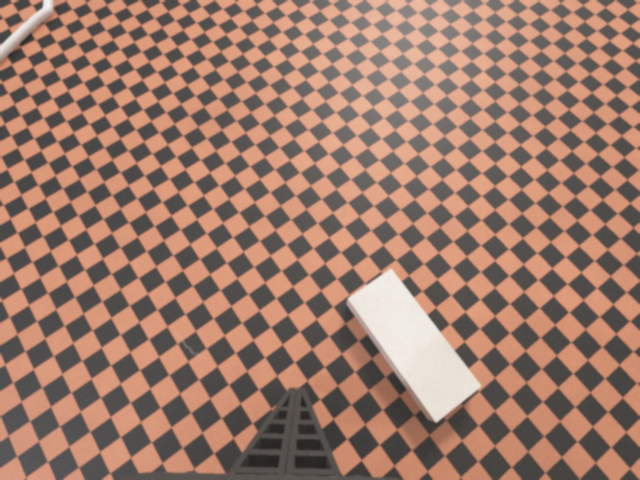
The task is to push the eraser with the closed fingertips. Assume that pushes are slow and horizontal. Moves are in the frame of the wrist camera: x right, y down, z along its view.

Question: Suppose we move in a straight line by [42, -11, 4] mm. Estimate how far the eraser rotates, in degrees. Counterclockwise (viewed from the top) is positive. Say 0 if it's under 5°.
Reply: 18

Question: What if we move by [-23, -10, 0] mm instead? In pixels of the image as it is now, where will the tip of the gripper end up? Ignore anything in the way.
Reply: [233, 366]

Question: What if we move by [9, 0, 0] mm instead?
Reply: [320, 392]
